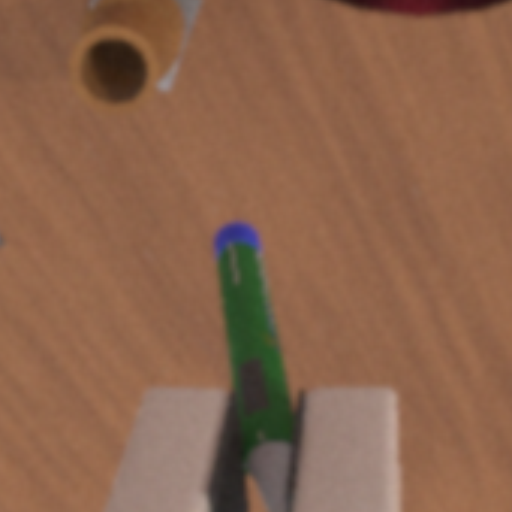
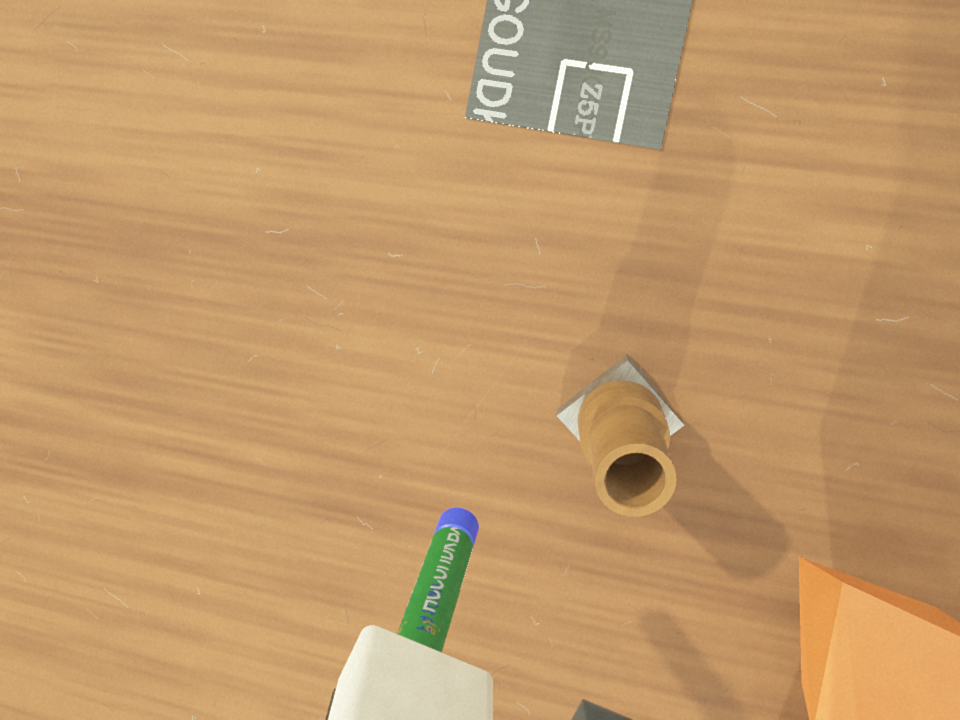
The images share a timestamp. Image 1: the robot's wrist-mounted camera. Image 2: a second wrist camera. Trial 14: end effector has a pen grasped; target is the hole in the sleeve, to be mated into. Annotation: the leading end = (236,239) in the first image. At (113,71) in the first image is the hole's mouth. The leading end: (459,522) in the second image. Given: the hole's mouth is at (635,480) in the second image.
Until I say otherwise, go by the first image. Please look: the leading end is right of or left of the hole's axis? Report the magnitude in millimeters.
Right, 32.7 mm

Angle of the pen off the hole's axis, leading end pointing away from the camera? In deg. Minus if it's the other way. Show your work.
Leading end at (236,239)
50 mm back along its center line: (261,388)
If it were straight, that would be at (222,369)
The difference has a component of 10.9 px away from the camera
At about 5.24 px/mm, that's 10.9 / 5.24 = 2.1 mm
Its rear end leans asin(2.1 / 50) = 2° that way, so its leading end points toward the camera
Answer: -2

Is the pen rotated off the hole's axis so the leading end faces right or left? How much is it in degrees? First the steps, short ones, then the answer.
Leading end at (236,239)
50 mm back along its center line: (261,388)
If it were straight, that would be at (222,369)
The difference has a component of 42.6 px right
At about 6.17 px/mm, that's 42.6 / 6.17 = 6.9 mm
Its rear end leans asin(6.9 / 50) = 8° that way, so its leading end points left
Answer: Left, 8°

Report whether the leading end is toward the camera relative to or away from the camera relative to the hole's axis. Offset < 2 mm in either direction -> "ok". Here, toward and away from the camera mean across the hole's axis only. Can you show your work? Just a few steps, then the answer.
The first image: leading end at (236,239), hole at (113,71)
The second image: leading end at (459,522), hole at (635,480)
Let g be the gap along the axis, d the offset away from the first image's camera, and s the offset to the right in the first image
s ≈ 32.7 mm
In the first image it looks 18.0 mm out along the axis: 0.32 g + 0.92 d - 0.21 s = 18.0
In the second image it looks 0.3 mm out along the axis: 0.45 g - 0.77 d + 0.45 s = 0.3
Solving: g = 8.9 mm, d = 23.9 mm
Answer: Away
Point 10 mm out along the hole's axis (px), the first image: (105,86)
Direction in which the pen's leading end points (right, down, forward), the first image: [-0.18, -0.33, 0.93]
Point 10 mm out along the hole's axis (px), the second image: (640,500)
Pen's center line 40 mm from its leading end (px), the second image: (421,637)
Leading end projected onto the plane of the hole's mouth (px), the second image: (461,503)
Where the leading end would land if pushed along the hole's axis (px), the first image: (238,221)

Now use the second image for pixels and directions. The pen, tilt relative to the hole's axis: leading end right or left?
Right

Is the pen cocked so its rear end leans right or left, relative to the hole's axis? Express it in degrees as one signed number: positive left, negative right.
8

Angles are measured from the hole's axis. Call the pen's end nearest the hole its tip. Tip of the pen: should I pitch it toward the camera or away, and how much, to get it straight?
Away, 3°
